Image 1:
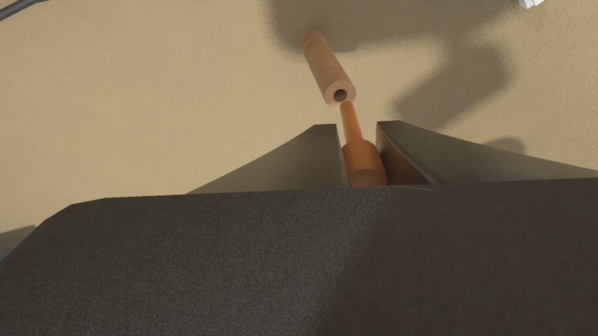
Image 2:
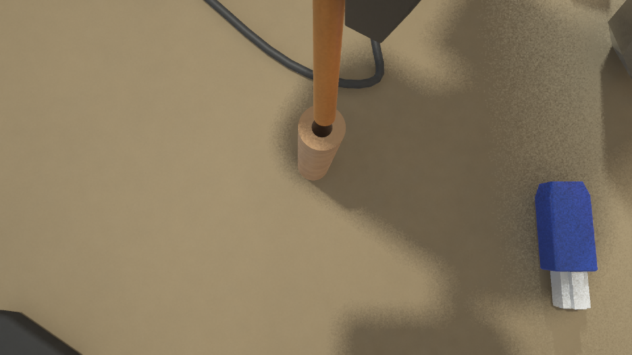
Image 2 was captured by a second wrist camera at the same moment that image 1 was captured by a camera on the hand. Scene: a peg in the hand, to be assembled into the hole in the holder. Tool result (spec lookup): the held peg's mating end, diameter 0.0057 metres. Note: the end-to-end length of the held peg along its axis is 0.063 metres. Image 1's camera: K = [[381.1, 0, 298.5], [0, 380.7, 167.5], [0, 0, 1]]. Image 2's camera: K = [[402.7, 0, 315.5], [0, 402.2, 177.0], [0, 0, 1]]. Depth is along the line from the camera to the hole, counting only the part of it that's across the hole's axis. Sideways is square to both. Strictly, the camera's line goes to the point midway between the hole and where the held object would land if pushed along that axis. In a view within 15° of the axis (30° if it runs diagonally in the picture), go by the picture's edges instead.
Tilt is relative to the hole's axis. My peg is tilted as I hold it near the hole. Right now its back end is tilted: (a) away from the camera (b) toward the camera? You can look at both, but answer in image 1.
b
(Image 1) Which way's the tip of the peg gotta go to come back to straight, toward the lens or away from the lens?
Toward
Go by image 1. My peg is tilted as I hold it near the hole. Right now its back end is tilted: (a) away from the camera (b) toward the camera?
b
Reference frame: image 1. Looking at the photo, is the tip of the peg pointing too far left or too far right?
It's pointing too far right.
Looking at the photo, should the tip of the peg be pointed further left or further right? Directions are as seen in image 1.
It should be pointed further left.
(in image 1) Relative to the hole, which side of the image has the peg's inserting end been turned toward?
Right
